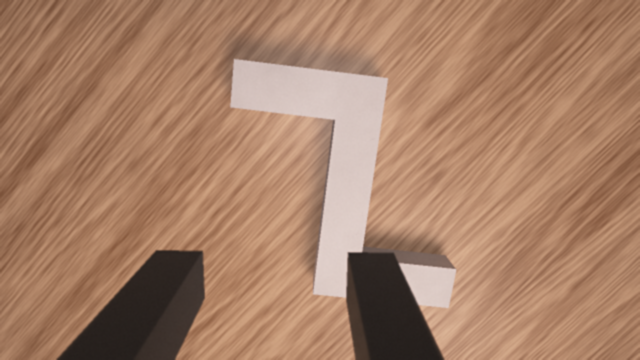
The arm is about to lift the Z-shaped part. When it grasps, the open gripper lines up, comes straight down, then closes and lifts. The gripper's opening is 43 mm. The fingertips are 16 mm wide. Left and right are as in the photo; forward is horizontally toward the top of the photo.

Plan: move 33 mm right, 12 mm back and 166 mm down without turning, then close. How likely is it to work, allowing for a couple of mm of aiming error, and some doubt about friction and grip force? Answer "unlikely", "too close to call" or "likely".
likely
